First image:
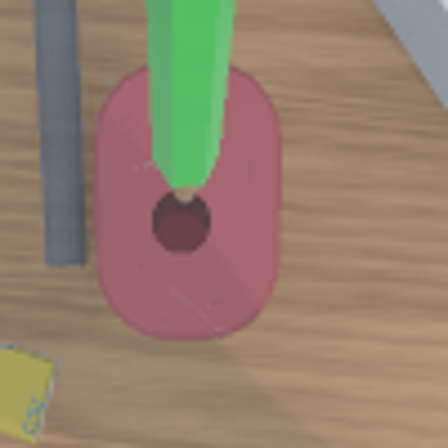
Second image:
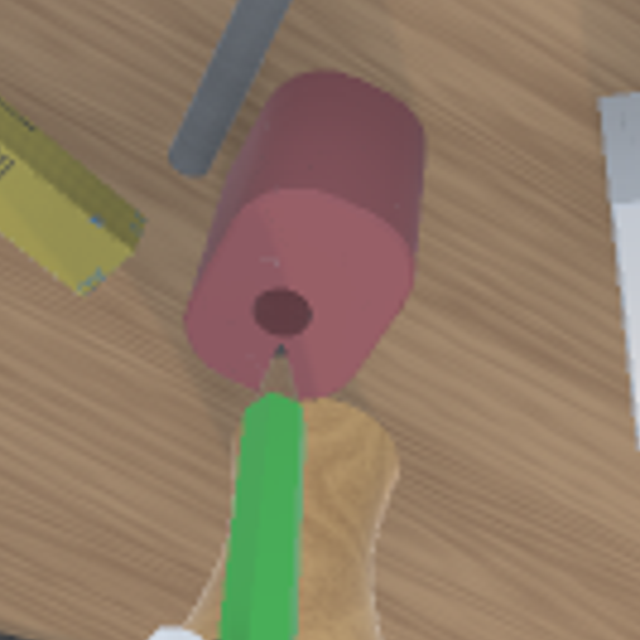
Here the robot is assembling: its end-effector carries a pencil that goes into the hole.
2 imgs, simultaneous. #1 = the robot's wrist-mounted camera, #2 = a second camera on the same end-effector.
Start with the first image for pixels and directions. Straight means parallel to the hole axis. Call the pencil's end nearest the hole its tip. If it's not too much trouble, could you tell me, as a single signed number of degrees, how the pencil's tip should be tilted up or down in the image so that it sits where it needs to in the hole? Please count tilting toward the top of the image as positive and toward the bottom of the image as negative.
+11°
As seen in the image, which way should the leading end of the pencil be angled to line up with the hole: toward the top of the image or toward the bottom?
top
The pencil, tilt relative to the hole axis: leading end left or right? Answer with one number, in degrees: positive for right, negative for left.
0
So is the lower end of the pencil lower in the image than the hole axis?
No
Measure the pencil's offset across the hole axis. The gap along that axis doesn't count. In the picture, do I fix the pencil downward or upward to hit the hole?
Fix it downward in the picture.
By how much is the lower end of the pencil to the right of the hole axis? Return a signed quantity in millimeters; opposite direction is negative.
0.5
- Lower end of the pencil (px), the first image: [184, 203]
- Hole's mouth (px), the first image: [181, 222]
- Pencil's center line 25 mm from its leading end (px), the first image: [186, 143]
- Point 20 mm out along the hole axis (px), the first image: [181, 208]
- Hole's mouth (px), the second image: [282, 313]
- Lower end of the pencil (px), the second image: [281, 346]
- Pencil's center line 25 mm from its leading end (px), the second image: [273, 439]
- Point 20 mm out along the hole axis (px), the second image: [264, 397]
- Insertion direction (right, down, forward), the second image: [0.15, -0.62, 0.77]
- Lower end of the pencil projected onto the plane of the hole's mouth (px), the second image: [289, 306]
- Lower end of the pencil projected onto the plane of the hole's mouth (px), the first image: [184, 210]
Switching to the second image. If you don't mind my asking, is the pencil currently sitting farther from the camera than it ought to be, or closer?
closer
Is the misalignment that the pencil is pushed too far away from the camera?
No
